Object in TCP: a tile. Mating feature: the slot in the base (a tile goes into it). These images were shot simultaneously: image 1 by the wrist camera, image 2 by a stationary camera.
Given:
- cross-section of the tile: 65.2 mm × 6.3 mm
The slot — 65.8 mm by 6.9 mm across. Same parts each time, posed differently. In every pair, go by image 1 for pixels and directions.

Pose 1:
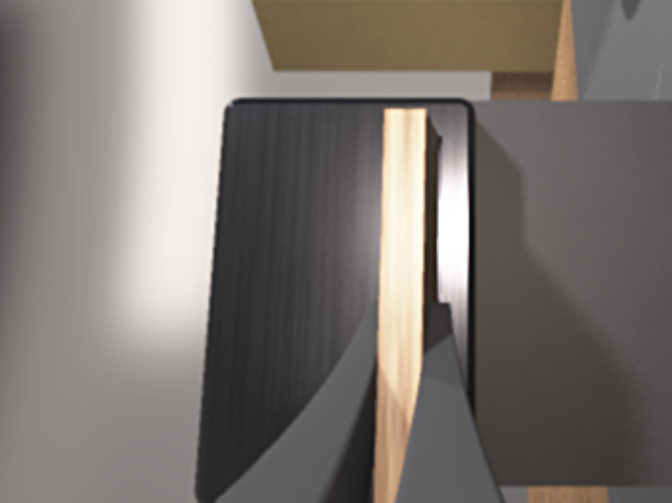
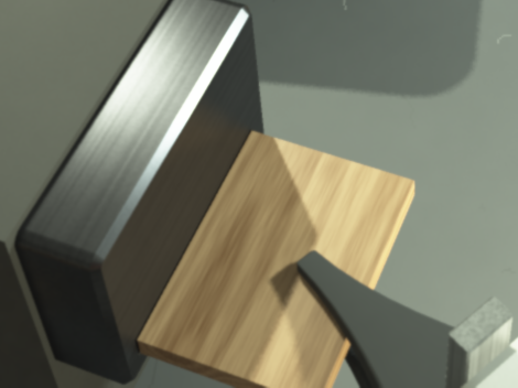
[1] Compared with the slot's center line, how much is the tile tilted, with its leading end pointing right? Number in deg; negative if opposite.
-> 0
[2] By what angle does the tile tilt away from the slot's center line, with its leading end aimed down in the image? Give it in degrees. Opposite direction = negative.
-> 0
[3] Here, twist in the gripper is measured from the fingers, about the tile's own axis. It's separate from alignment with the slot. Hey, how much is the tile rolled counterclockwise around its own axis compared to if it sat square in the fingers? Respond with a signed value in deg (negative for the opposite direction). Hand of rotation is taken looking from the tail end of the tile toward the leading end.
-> 0
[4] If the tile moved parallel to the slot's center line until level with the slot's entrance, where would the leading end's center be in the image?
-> (422, 298)
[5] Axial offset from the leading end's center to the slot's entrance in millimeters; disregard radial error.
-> 0.2 mm

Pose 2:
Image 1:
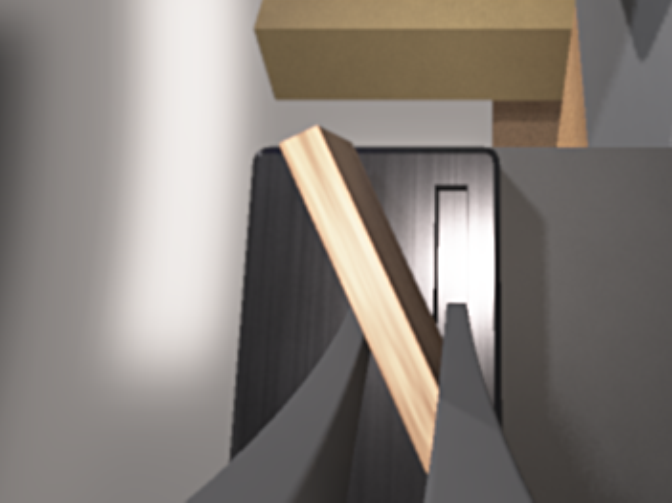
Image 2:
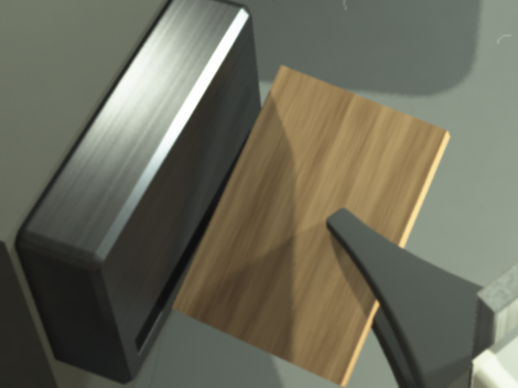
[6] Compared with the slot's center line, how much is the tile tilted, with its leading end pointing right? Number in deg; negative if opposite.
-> -3
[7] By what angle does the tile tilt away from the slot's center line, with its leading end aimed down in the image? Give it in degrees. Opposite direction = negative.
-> -4
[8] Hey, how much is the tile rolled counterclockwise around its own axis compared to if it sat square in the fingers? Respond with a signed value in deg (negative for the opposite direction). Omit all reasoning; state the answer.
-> 26
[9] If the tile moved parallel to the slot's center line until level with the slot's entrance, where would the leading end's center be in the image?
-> (407, 291)
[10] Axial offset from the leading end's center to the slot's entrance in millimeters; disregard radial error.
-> 4.6 mm

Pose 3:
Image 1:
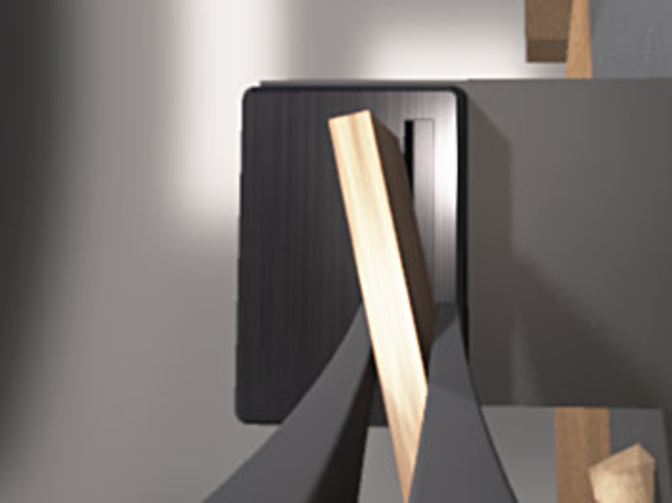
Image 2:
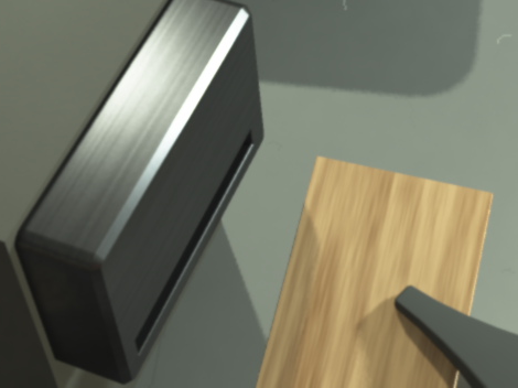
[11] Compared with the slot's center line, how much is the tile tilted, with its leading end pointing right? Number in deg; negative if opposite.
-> -3
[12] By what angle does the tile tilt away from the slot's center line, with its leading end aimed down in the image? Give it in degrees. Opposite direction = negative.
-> 8
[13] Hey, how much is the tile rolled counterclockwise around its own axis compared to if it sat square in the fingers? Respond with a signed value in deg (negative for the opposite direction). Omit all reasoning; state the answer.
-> 14
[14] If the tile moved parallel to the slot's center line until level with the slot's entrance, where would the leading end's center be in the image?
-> (431, 270)
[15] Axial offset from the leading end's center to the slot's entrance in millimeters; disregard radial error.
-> 24.6 mm

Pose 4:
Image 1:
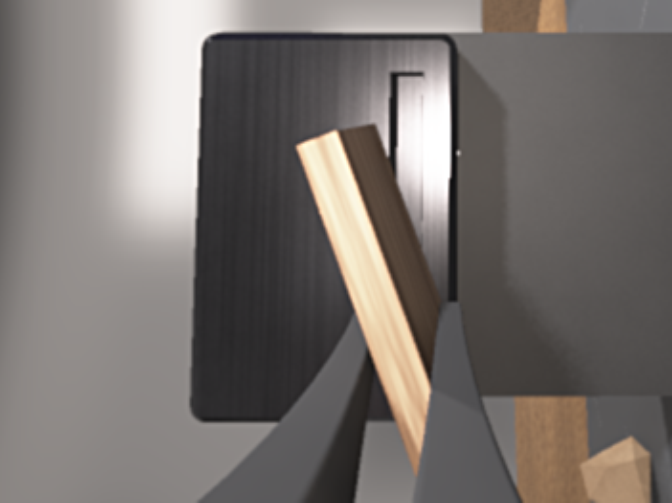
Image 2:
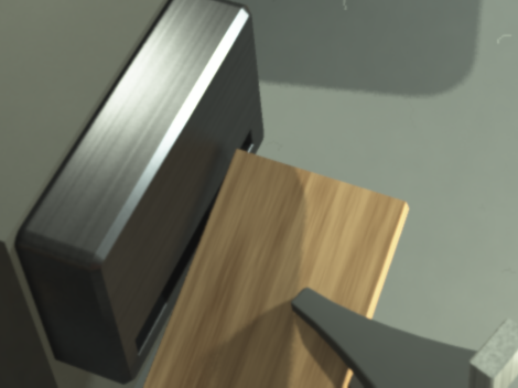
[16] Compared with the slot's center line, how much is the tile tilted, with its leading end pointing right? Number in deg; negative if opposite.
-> 0
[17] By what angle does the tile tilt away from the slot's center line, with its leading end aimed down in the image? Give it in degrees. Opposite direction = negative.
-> 0
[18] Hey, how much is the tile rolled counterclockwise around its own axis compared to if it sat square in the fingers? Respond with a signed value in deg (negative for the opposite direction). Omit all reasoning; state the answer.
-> 21
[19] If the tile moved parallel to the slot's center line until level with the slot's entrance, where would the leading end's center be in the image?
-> (417, 275)
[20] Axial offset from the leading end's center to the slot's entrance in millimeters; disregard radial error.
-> 2.2 mm

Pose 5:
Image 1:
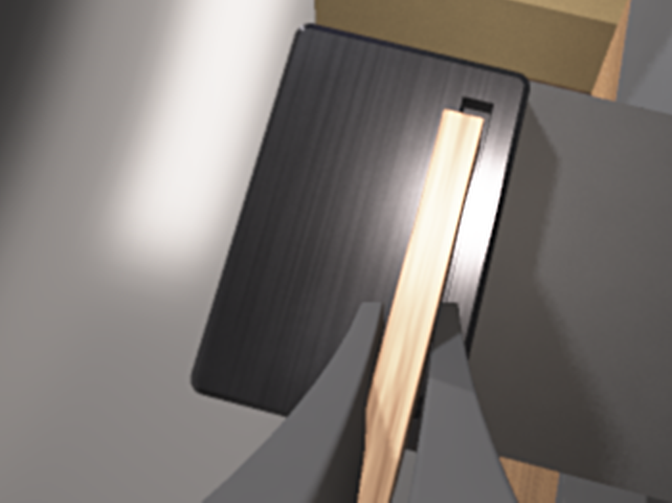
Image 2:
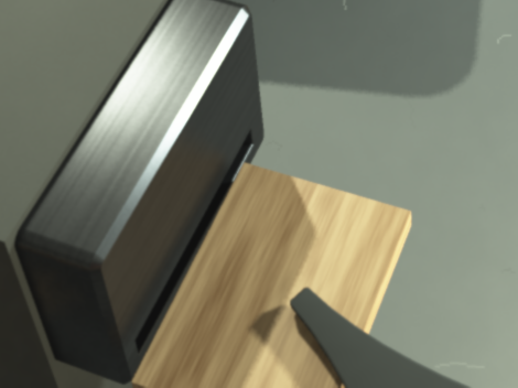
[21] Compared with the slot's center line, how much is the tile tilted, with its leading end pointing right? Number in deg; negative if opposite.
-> 0
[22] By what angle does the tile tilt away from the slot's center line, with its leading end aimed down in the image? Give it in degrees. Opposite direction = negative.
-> 1
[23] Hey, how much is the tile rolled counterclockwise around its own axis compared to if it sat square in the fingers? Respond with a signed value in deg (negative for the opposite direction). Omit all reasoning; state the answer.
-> -14
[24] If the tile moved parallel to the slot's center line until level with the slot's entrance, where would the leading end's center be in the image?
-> (427, 299)
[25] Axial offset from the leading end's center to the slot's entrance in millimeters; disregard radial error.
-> 3.3 mm

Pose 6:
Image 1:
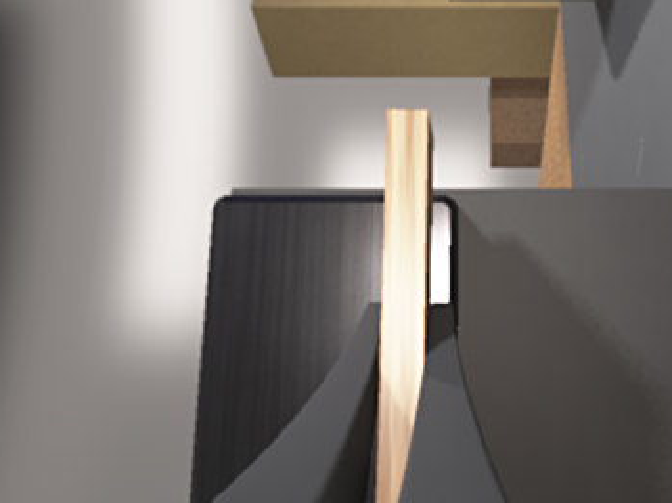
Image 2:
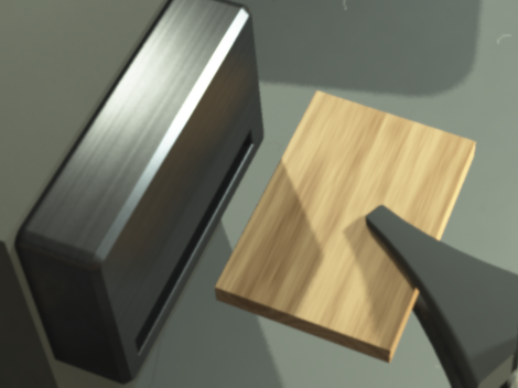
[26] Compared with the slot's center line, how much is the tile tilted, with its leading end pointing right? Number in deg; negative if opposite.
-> -2
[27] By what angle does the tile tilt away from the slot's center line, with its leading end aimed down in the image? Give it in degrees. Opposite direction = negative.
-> 0
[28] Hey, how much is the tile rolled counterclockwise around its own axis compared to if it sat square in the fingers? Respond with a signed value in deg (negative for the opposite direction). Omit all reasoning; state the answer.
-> 0
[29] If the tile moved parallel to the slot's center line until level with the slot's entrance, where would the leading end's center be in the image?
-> (419, 292)
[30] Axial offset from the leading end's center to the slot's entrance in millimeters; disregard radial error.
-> 10.0 mm
